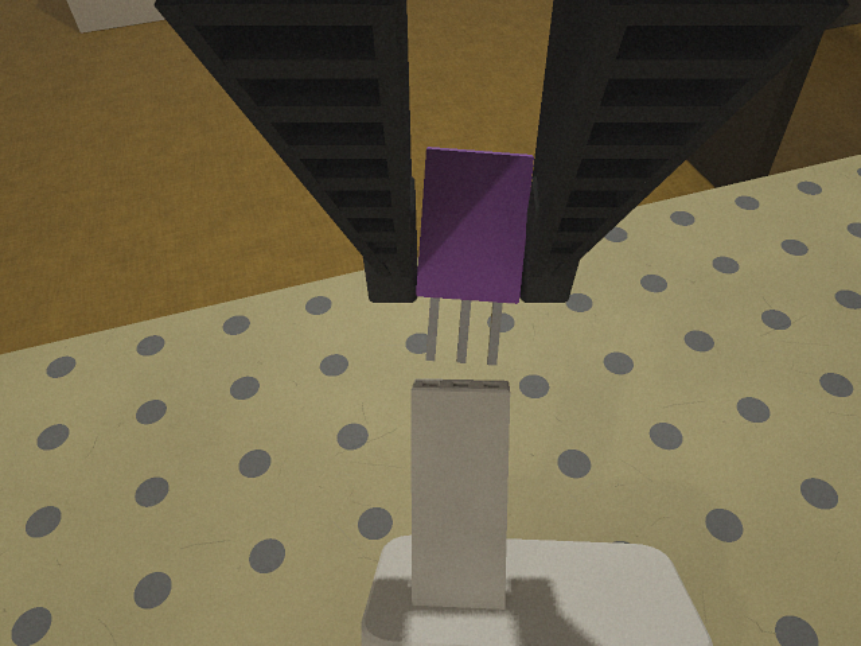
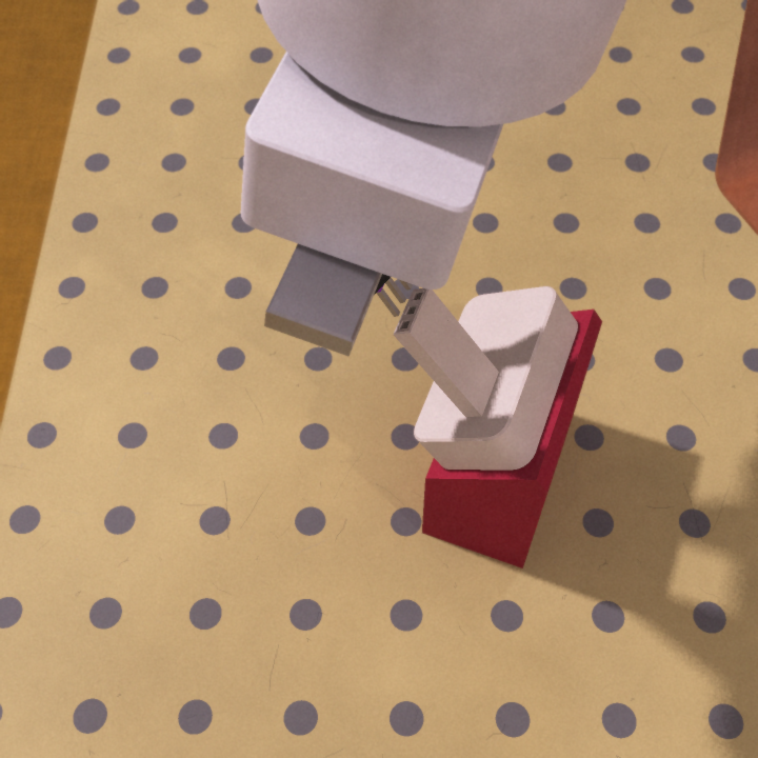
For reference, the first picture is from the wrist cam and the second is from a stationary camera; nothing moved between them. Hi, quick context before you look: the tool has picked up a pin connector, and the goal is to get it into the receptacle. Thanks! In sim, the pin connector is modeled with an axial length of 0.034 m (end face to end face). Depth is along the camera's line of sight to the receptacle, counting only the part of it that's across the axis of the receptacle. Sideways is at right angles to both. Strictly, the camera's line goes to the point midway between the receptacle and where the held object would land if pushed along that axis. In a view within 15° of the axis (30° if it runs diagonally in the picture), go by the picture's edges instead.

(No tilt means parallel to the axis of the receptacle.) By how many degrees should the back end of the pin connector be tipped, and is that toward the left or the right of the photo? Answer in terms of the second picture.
3.3°, toward the left.

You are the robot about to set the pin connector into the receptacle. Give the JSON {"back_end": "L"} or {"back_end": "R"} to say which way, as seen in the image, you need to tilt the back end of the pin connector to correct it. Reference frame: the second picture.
{"back_end": "L"}

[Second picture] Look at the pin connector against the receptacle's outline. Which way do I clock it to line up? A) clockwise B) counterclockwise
A

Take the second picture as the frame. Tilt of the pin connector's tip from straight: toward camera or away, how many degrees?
Toward, 2.6°
